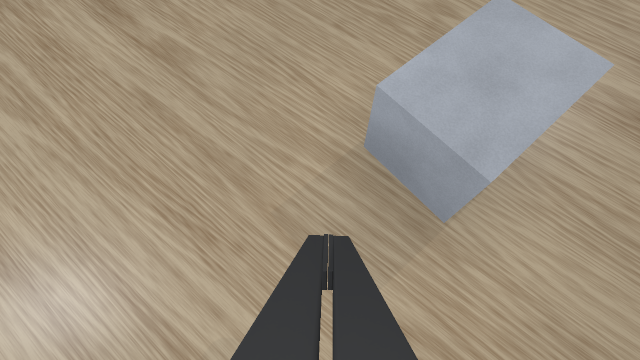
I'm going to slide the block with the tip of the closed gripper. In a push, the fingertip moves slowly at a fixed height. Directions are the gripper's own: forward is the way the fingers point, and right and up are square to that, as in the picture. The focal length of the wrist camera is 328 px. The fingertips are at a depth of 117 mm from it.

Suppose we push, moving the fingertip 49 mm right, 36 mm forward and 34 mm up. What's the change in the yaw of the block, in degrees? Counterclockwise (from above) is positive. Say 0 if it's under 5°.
0
